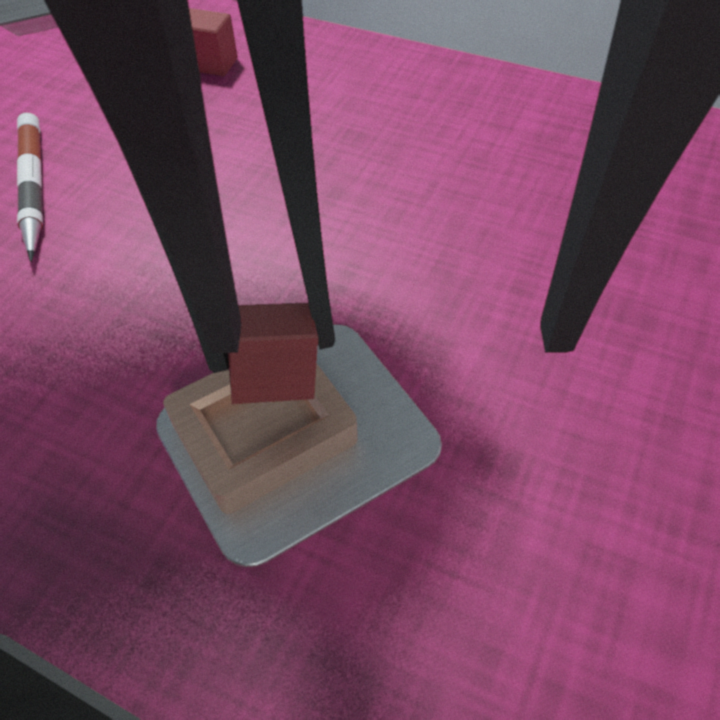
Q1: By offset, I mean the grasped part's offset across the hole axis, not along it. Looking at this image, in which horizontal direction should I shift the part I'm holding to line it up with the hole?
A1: To the left.
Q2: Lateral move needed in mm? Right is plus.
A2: -5 mm
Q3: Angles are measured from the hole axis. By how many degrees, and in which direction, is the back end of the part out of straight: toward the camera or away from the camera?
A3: 12.5°, away from the camera
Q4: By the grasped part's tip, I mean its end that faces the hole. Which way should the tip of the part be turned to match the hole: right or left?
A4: Right
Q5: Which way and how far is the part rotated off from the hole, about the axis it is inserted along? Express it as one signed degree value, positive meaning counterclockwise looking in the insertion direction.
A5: -21.7°
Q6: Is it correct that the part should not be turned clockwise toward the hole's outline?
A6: Yes
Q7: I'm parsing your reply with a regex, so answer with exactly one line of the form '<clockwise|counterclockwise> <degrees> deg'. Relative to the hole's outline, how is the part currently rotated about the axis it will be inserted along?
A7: clockwise 21.7 deg
